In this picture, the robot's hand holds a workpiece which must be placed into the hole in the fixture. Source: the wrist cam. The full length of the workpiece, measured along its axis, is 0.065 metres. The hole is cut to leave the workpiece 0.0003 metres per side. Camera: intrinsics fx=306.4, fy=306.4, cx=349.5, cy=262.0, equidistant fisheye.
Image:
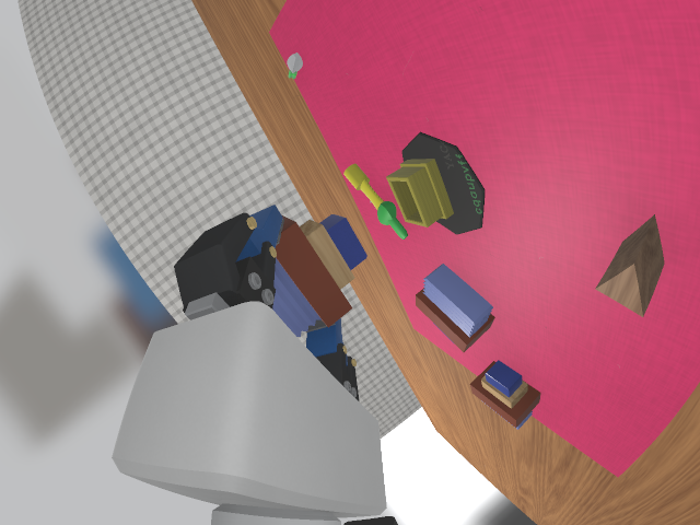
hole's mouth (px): [406, 201]
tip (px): [350, 234]
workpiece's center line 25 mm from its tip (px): [315, 261]
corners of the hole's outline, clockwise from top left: [389, 181], [406, 182], [422, 223], [406, 219]
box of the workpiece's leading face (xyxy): [334, 214, 367, 255]
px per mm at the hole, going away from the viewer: 0.8
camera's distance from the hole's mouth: 18.9 cm
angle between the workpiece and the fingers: 59°
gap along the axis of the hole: 40.9 mm
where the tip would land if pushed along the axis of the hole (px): [404, 199]
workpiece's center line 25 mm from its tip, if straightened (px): [314, 259]

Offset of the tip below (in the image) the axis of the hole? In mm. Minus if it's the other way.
-2.0

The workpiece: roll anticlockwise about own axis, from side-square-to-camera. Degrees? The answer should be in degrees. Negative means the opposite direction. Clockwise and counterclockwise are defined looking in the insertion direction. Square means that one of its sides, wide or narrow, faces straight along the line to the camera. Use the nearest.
-24

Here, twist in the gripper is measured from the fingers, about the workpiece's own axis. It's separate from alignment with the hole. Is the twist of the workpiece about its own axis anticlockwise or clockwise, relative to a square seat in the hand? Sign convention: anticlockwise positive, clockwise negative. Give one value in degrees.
11

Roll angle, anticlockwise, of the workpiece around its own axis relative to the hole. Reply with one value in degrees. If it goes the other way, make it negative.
-1
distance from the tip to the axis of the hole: 2.0 mm
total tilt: 3°
